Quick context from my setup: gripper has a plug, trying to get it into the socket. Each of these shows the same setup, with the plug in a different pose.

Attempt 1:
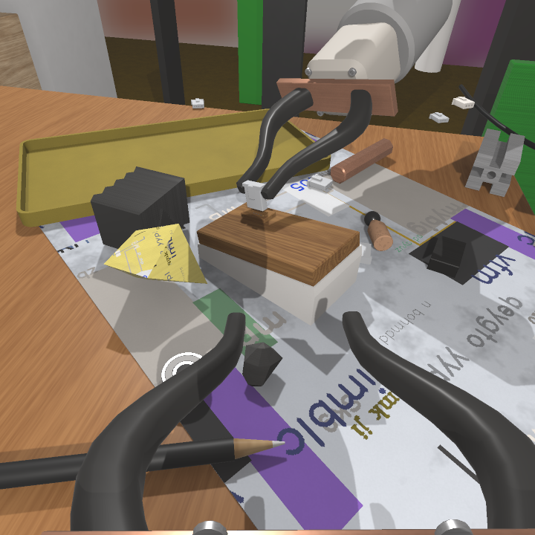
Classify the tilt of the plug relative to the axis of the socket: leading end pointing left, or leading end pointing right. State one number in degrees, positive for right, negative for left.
0
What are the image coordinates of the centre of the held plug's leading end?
x=257, y=208

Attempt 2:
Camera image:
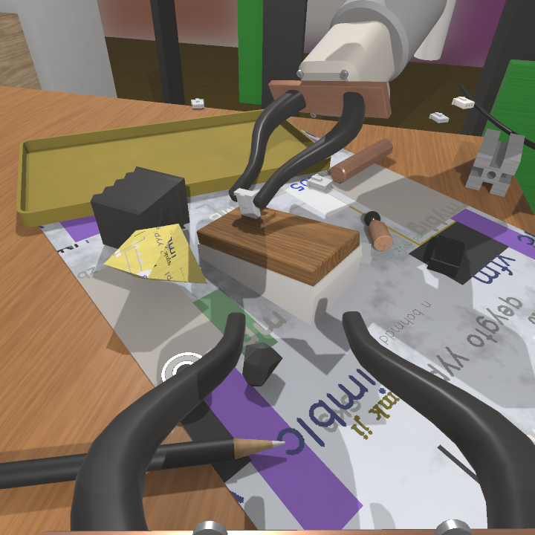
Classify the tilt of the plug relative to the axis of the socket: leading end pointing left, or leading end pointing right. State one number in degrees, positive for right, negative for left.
+4
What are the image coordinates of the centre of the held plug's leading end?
x=251, y=215

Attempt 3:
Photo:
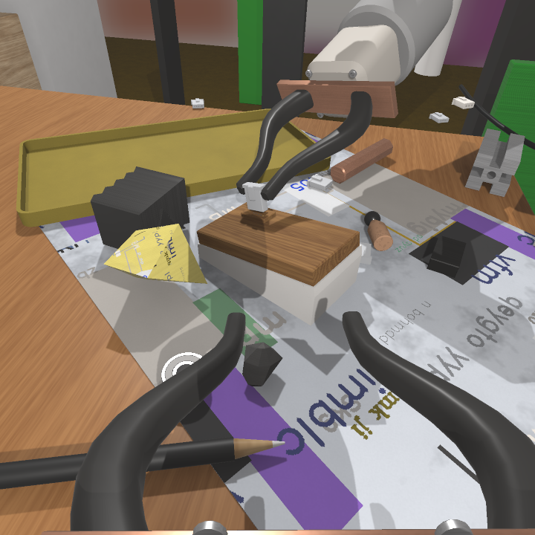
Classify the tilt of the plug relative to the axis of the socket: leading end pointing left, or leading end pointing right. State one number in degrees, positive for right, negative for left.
+1
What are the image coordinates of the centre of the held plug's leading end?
x=257, y=209

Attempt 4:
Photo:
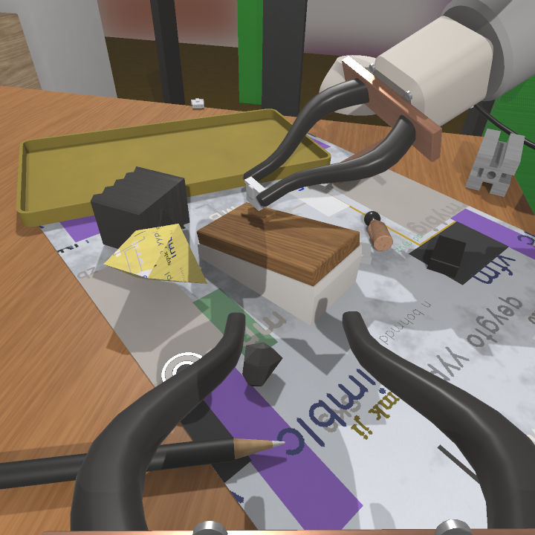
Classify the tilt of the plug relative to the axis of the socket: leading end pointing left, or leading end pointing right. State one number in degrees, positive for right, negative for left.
-6
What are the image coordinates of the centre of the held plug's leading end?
x=255, y=204

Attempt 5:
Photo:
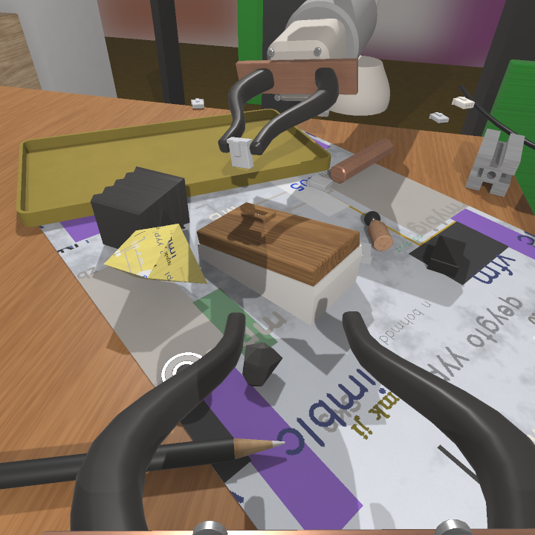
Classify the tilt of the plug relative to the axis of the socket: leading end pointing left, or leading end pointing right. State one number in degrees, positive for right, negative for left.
-1
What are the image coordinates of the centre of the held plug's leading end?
x=242, y=166
